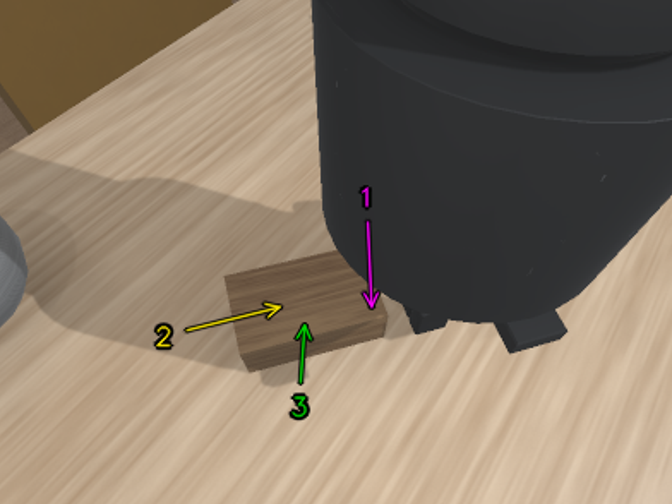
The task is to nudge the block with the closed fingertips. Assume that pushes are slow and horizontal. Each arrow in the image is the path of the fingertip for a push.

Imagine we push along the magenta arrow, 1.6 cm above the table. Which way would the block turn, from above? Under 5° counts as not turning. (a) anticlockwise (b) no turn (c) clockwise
c
